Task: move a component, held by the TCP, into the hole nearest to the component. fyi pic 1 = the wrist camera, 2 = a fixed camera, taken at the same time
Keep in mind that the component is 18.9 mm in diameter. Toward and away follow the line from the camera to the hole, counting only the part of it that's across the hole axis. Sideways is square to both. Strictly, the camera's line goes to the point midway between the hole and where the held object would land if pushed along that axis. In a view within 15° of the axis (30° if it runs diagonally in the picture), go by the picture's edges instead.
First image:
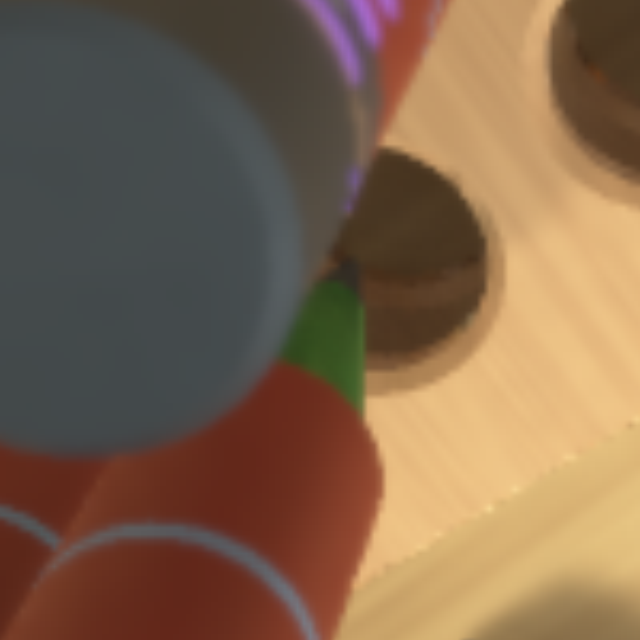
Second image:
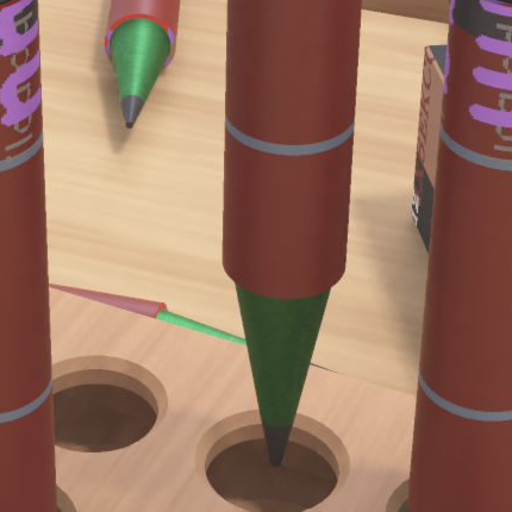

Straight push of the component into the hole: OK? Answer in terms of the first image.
Yes. It's lined up and straight, so guide it straight in.
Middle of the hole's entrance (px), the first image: (363, 267)
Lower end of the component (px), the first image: (351, 267)
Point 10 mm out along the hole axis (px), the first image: (343, 311)
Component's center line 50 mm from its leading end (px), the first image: (225, 536)
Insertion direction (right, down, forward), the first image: [0.00, -0.39, 0.92]
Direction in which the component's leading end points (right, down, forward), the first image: [0.00, -0.39, 0.92]
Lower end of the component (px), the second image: (275, 462)
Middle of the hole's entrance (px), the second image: (272, 459)
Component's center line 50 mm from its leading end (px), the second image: (285, 208)
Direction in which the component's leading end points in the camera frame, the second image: [0.01, 0.87, 0.49]
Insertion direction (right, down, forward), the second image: [0.01, 0.87, 0.49]
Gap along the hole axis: 0.2 mm
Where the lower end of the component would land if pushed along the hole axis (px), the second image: (275, 463)
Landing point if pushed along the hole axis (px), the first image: (351, 267)
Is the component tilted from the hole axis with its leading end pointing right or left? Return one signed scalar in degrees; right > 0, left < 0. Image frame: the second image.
0
